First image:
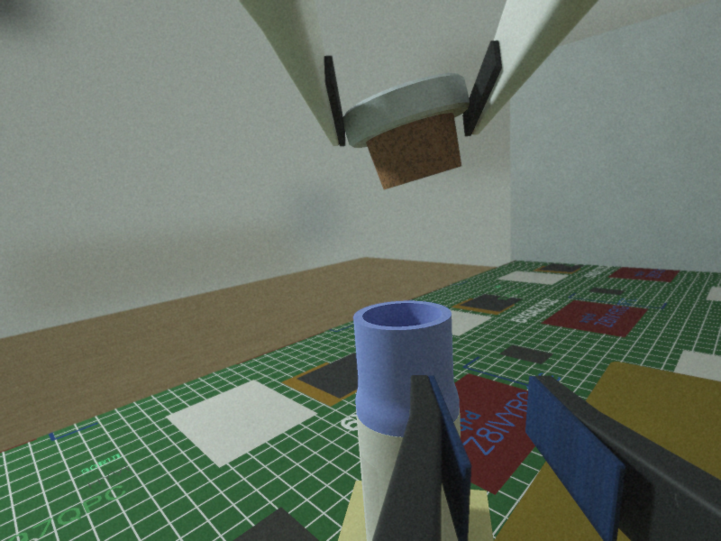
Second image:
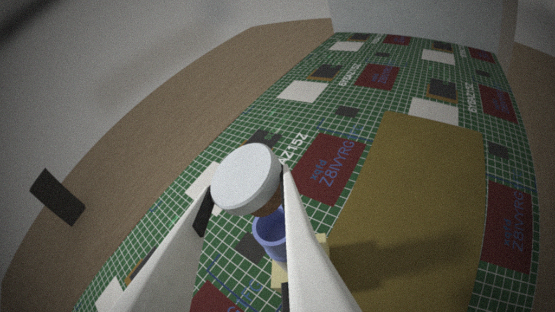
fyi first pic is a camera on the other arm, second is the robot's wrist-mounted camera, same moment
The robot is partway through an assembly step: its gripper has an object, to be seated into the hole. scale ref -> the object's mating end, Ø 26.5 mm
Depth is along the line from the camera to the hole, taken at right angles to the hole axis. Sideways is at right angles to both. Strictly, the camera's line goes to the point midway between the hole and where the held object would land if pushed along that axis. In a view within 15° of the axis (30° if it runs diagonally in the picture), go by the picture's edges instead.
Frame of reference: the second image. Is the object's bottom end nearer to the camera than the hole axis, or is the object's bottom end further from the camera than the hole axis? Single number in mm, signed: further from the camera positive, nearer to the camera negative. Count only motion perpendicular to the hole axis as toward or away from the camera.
-10.0
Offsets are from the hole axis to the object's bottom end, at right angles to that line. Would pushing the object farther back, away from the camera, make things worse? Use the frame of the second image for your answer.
No
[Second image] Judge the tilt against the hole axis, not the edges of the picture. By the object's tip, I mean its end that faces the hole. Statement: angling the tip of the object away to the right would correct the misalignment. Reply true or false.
false
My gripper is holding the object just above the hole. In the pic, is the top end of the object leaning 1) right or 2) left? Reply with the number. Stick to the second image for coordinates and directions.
2
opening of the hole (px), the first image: (401, 313)
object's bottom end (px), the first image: (421, 178)
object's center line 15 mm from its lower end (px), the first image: (408, 129)
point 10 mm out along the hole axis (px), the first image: (400, 285)
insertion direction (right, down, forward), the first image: [0.07, 0.98, 0.18]
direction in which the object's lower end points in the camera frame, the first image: [0.29, 0.94, 0.18]
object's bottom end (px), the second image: (265, 196)
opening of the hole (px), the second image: (273, 224)
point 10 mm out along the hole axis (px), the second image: (269, 218)
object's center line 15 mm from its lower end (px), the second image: (249, 182)
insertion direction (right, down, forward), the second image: [0.28, 0.68, 0.68]
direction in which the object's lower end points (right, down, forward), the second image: [0.48, 0.59, 0.65]
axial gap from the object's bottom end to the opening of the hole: 45.1 mm
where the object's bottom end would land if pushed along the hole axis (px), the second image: (285, 231)
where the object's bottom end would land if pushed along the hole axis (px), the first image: (428, 318)
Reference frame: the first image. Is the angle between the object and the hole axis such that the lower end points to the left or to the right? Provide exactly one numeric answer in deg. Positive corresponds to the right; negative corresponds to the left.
+12
